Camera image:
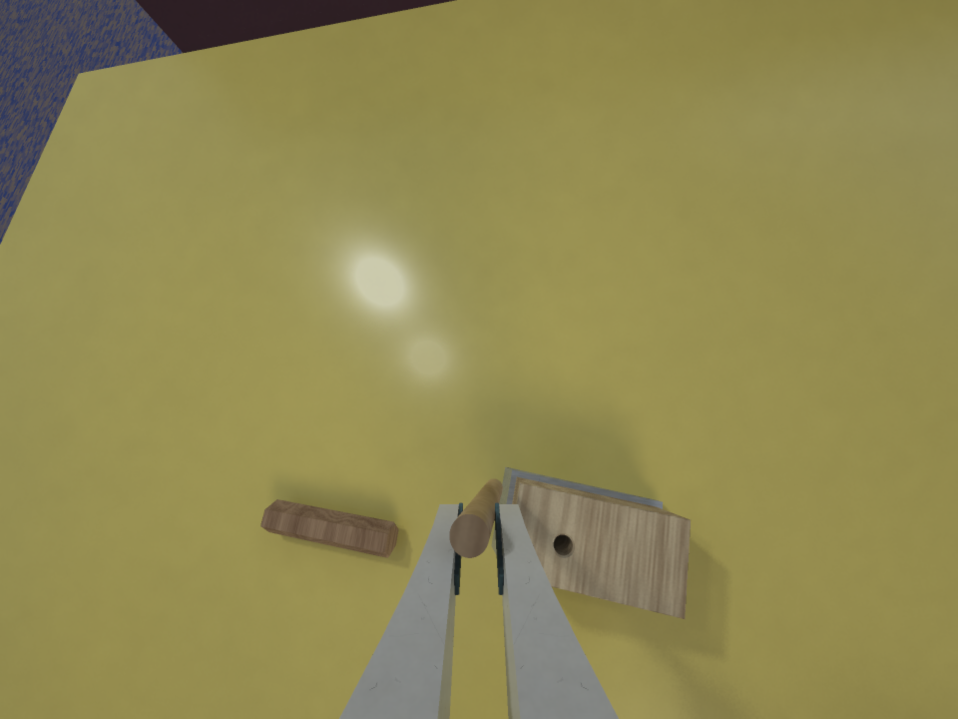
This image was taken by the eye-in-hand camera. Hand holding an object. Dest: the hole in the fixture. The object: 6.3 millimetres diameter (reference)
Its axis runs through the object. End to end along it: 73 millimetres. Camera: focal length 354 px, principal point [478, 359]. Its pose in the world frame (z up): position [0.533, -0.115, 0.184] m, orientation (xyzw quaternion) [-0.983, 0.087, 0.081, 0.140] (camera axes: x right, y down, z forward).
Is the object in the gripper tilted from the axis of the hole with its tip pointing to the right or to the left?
right

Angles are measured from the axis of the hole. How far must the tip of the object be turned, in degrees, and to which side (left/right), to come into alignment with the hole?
2 degrees, left

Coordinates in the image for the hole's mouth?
[563, 545]

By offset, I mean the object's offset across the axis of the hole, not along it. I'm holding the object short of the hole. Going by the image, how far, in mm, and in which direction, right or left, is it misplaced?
24.6 mm, left

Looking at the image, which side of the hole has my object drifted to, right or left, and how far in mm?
Left, 24.6 mm

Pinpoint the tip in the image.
[493, 487]

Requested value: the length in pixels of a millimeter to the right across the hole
2.8

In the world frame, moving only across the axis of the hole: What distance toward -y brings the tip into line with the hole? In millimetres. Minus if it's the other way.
23.7

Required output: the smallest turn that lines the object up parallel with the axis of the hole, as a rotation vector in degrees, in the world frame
[1, 2, 0]

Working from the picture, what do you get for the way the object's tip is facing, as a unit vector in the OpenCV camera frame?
[0.09, 0.25, 0.96]

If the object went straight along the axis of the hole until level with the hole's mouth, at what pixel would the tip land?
[494, 485]

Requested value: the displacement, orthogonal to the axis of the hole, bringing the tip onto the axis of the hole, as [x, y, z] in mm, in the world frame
[20.9, -23.7, -3.7]

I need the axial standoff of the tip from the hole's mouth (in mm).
7.6

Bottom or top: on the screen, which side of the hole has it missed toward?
top

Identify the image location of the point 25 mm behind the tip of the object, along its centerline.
[489, 496]

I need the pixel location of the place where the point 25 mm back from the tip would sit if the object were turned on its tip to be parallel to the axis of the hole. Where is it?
[492, 497]
